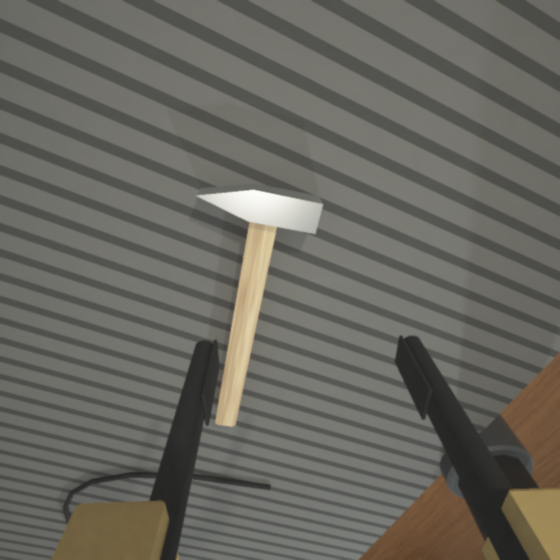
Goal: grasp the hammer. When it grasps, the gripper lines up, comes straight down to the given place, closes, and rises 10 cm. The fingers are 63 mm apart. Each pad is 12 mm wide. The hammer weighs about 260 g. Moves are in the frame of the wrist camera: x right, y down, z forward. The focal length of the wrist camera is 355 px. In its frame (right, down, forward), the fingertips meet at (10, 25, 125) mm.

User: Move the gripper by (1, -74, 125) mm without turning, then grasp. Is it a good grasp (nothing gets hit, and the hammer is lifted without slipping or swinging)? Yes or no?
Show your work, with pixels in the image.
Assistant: Open fingertips: (250, 210) and (339, 209)
Their height above the table: 5 mm
Way in: a finger hits the hammer at (249, 221).
Answer: No

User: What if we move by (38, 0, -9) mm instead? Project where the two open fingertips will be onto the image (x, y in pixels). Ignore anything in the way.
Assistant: (329, 358) and (519, 353)

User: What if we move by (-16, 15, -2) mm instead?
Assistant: (171, 398) and (353, 393)

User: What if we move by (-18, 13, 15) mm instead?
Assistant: (179, 377) and (338, 373)

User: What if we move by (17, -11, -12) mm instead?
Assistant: (264, 325) and (461, 320)

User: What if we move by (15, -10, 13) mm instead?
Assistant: (263, 321) and (424, 317)

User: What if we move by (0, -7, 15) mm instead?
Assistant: (225, 328) and (384, 324)

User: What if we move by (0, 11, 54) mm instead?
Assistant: (237, 352) and (361, 349)

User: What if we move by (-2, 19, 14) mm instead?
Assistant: (219, 394) and (379, 389)
